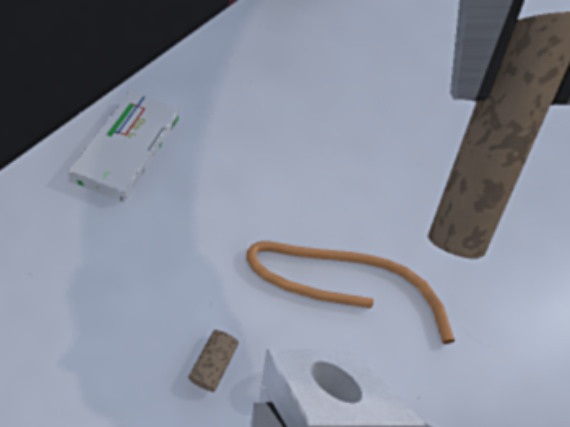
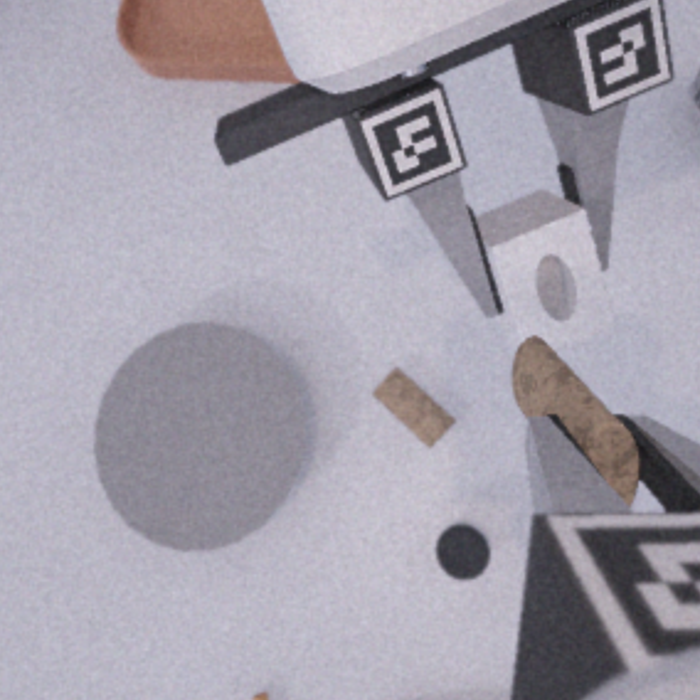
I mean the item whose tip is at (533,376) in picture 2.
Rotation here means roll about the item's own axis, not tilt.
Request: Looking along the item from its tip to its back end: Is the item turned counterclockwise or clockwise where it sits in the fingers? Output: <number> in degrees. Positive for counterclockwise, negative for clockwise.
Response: -7
